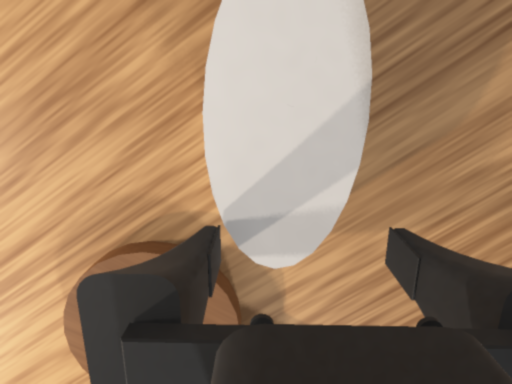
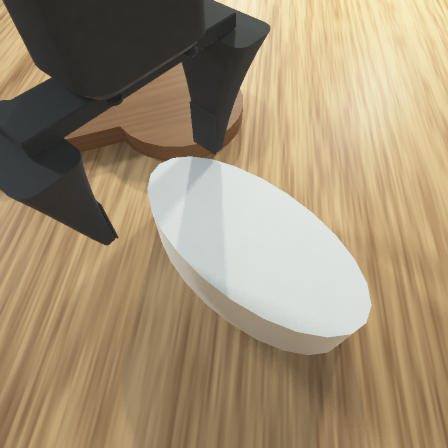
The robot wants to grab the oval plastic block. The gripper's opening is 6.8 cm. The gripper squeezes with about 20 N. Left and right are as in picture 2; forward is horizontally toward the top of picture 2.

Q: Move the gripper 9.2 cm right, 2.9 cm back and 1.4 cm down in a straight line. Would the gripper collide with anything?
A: Yes
